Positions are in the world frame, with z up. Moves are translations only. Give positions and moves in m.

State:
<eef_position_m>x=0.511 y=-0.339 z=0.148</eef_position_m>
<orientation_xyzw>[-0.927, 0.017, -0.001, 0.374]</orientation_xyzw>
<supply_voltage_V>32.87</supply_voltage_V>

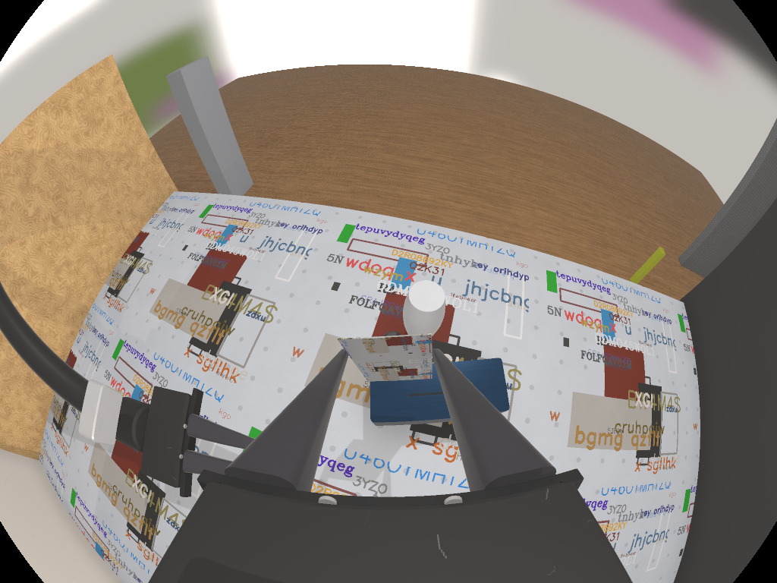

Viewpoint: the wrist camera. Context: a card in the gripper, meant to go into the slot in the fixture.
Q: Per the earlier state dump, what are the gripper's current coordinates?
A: x=0.511 y=-0.339 z=0.148
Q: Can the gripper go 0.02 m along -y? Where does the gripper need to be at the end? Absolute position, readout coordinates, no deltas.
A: x=0.511 y=-0.359 z=0.148
